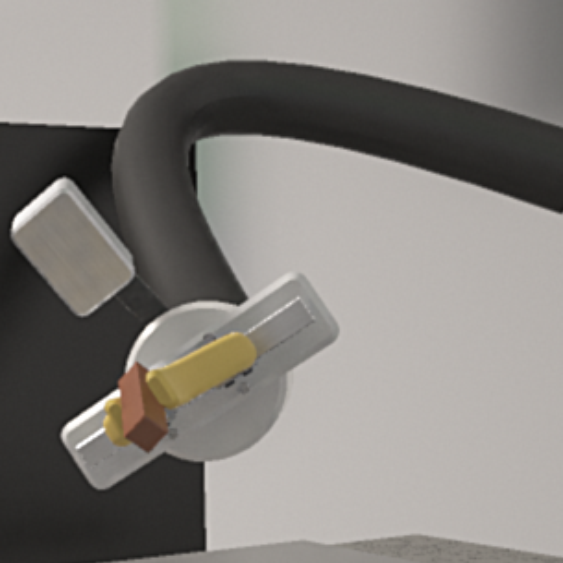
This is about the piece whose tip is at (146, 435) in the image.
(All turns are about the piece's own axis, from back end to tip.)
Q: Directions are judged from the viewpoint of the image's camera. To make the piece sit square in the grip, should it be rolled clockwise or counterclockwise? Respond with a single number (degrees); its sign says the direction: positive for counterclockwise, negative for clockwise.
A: -15
